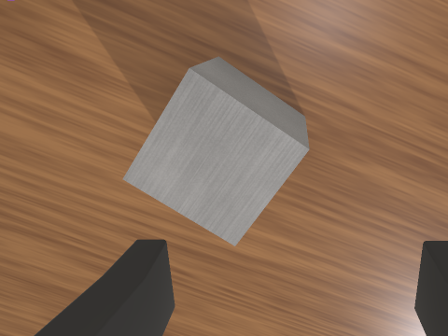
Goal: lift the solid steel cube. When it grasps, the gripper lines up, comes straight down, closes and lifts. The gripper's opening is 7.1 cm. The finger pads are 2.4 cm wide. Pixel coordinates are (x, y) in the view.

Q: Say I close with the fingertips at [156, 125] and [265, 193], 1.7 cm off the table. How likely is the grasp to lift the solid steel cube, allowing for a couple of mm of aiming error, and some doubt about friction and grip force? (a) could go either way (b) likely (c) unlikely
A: a
